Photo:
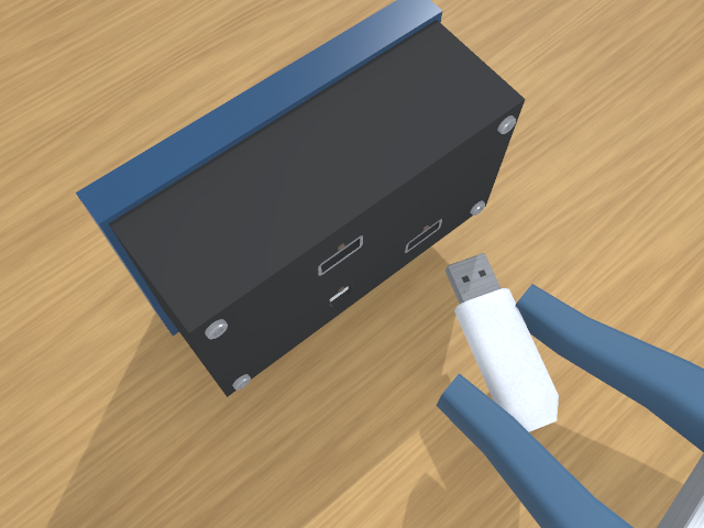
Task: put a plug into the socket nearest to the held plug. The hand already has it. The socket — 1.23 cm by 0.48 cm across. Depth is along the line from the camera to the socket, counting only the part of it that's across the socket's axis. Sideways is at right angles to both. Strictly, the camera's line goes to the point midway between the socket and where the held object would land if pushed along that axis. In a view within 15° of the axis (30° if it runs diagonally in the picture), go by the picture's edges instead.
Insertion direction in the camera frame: [-0.62, -0.71, 0.33]
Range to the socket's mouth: 20.9 cm
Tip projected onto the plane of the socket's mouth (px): (434, 229)
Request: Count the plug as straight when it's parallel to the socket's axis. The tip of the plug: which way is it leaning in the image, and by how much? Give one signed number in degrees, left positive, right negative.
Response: -19°
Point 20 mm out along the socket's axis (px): (469, 284)
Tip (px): (464, 261)
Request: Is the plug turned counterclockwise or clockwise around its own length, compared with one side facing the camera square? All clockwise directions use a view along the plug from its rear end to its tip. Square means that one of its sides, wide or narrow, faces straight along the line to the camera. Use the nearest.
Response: Clockwise
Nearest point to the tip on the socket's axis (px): (454, 268)
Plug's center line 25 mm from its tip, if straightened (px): (524, 324)
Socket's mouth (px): (423, 235)
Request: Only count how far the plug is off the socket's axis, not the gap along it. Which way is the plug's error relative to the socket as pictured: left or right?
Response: Right
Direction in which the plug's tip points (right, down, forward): [-0.35, -0.89, 0.29]
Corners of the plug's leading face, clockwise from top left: (447, 265), (484, 252), (481, 257), (444, 270)
